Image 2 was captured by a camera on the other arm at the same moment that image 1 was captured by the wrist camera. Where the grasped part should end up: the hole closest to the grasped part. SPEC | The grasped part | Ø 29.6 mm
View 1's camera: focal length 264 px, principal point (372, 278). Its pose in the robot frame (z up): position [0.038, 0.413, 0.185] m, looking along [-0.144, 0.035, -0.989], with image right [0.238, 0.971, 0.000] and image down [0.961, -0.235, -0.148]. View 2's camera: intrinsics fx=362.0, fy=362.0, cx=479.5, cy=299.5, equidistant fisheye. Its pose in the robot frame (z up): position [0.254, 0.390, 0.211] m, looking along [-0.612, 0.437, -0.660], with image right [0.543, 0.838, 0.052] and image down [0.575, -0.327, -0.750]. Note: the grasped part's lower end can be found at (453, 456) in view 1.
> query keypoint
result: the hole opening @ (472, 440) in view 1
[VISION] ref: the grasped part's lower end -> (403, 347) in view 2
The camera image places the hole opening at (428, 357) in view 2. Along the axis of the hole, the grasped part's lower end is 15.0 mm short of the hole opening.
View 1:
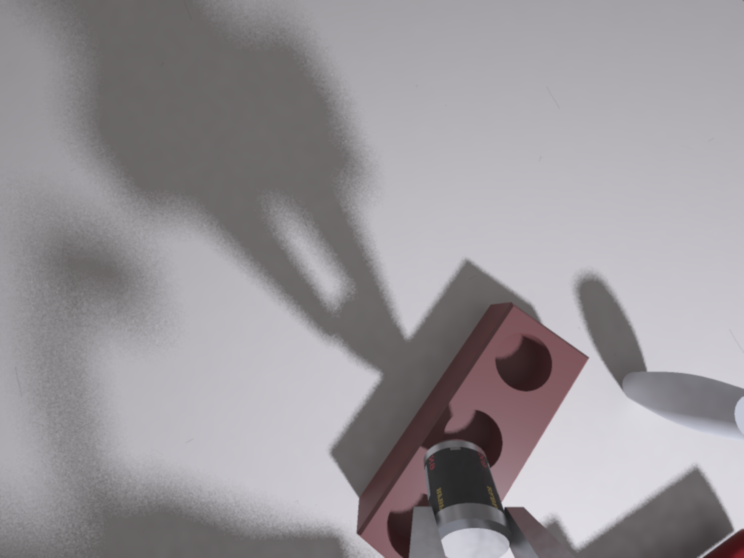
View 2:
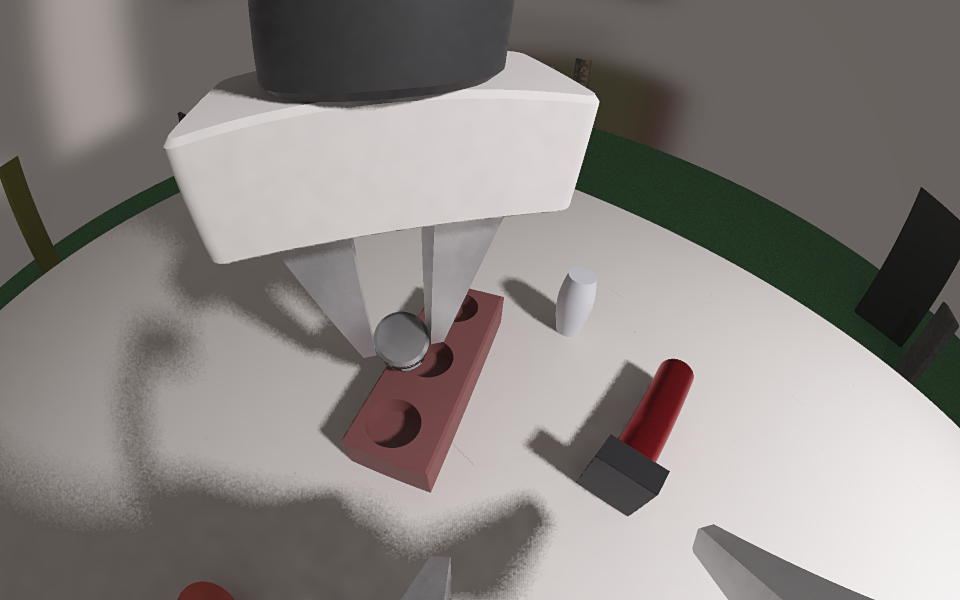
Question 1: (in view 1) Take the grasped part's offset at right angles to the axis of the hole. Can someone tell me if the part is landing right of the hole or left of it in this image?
It's landing left of it.
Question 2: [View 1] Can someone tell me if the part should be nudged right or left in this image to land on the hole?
It should be nudged right.
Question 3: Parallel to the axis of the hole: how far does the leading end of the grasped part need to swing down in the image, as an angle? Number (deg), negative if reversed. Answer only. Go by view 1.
32
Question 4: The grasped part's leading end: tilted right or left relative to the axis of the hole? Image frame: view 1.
Right
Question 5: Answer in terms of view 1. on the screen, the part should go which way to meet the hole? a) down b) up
b
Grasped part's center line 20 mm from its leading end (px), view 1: (464, 505)
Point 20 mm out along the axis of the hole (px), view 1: (489, 460)
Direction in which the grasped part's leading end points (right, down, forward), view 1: [0.05, -0.40, 0.91]
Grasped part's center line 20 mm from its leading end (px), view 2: (402, 342)
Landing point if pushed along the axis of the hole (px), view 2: (405, 363)
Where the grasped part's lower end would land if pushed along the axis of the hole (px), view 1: (445, 442)
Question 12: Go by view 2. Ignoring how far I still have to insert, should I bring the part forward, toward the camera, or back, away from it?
I should bring it back.
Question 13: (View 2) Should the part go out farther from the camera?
Yes
